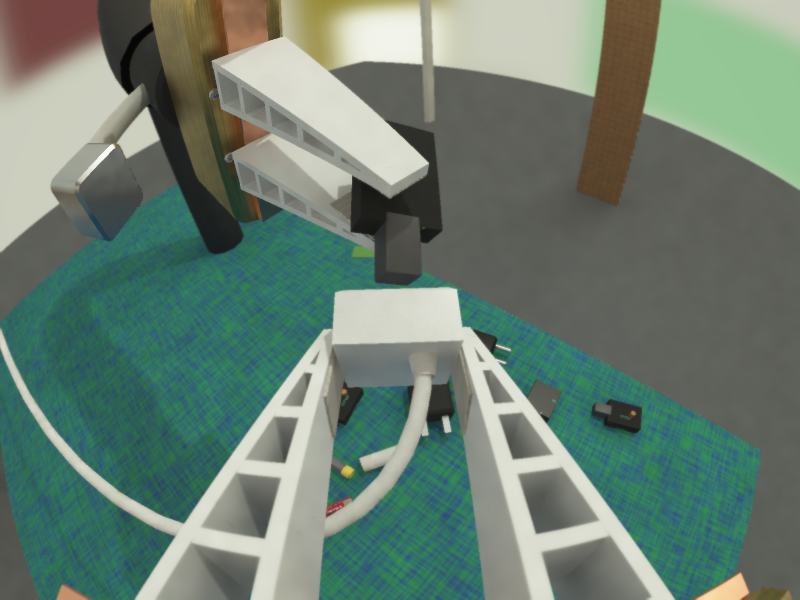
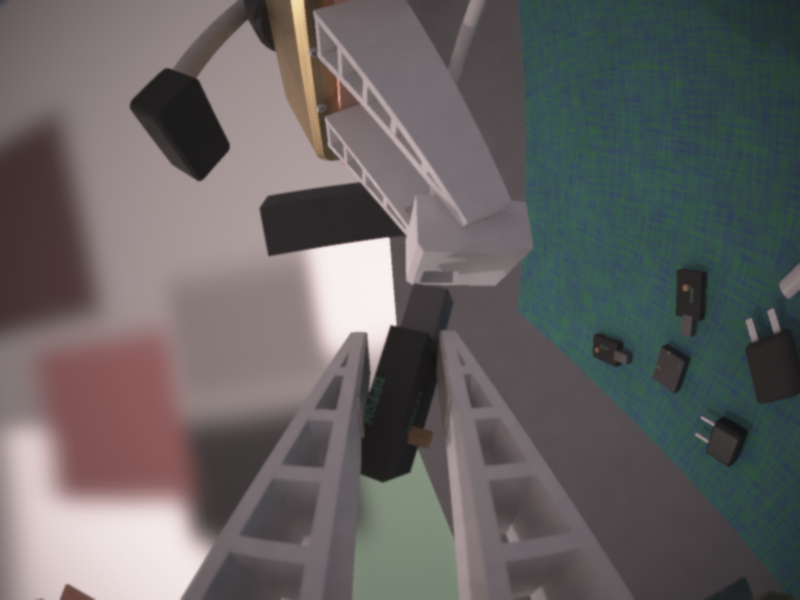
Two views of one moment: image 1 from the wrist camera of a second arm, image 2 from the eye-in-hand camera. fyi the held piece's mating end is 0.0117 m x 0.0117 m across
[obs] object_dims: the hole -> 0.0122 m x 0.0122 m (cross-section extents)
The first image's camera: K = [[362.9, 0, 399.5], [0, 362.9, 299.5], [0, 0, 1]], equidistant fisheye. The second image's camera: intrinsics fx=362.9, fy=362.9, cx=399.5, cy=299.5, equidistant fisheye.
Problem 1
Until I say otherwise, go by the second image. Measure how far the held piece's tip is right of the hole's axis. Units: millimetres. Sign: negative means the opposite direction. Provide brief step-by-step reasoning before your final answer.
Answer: Tip at (434, 292), hole at (439, 277)
Gap along the axis ≈ 7.1 mm
Pushed straight in, it lands at (433, 271)
Its miss has a component of 5.4 px left
Scale that way ≈ 3.01 px/mm
Offset = 5.4 / 3.01 = 1.8 mm
So: -1.8

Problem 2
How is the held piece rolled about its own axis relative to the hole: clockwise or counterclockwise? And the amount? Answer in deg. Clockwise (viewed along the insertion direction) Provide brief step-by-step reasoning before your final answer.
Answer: Across its tip, its midline runs from (417, 289) to (450, 295)
Matched to the hole, that would run from (417, 287) to (450, 297)
So it's rolled about 22° counterclockwise
So: 22 deg counterclockwise

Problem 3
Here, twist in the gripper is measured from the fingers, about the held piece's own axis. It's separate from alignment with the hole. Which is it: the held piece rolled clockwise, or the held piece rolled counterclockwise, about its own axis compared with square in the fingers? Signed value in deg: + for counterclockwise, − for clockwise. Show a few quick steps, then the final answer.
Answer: Across its tip, its midline runs from (417, 289) to (450, 295)
Square in the fingers, that would run from (417, 287) to (451, 296)
So it's rolled about 17° counterclockwise
So: 17

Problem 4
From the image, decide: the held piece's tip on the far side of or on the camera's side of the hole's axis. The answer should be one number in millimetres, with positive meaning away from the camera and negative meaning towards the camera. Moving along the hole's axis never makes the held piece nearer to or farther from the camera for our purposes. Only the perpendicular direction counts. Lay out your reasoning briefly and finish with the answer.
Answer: The second image: tip at (434, 292), hole at (439, 277)
The first image: tip at (397, 279), hole at (418, 303)
Let g be the gap along the axis, d the offset away from the second image's camera, and s the offset to the right in the second image
s ≈ -1.8 mm
In the second image it looks 4.6 mm out along the axis: 0.95 g + 0.32 d = 4.6
In the first image it looks -5.8 mm across the axis (right is positive): 0.96 d - 0.28 s = -5.8
Solving: g = 7.1 mm, d = -6.6 mm
So: -6.6

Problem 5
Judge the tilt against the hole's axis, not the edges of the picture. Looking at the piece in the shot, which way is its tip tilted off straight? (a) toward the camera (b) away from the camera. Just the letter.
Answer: b

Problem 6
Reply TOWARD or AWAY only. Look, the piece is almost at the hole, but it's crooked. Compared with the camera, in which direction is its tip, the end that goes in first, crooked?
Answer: AWAY

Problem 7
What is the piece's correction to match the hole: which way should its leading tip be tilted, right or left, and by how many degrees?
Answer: Left, 17 degrees

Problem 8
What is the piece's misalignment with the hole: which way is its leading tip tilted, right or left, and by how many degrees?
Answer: Right, 17 degrees
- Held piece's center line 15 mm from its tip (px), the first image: (396, 234)
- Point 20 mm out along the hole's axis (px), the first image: (414, 252)
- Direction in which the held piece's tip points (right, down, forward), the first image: [0.03, 0.97, -0.26]
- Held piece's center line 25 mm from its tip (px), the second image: (412, 368)
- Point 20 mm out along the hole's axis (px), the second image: (441, 335)
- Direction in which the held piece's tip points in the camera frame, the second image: [0.28, -0.92, 0.27]
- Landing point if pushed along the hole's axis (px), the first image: (398, 298)

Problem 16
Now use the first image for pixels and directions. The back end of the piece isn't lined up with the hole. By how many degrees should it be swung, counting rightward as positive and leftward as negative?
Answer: -2°

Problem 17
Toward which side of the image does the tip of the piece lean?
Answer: Left

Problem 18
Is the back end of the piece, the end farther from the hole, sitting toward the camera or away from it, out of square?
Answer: Toward the camera

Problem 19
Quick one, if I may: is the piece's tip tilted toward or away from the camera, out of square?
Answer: Away
